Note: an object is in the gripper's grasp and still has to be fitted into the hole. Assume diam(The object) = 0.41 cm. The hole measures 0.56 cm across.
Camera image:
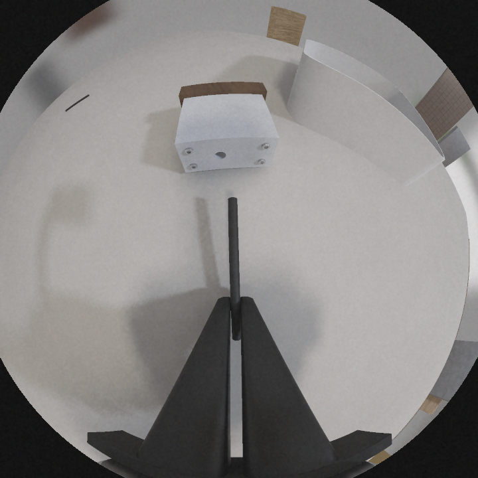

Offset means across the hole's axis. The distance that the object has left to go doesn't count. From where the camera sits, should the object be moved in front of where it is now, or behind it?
in front

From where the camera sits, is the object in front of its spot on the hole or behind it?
behind

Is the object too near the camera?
No

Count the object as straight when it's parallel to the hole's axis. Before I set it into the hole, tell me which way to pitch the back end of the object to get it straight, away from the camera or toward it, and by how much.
Toward the camera by 7°

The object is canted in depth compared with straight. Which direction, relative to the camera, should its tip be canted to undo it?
Away from the camera

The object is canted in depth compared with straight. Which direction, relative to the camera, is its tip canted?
Toward the camera

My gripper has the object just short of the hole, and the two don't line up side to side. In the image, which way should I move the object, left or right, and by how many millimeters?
Left, 3.9 mm

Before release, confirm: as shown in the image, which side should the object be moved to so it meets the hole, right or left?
Left

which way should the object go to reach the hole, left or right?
left

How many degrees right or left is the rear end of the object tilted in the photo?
4° left.
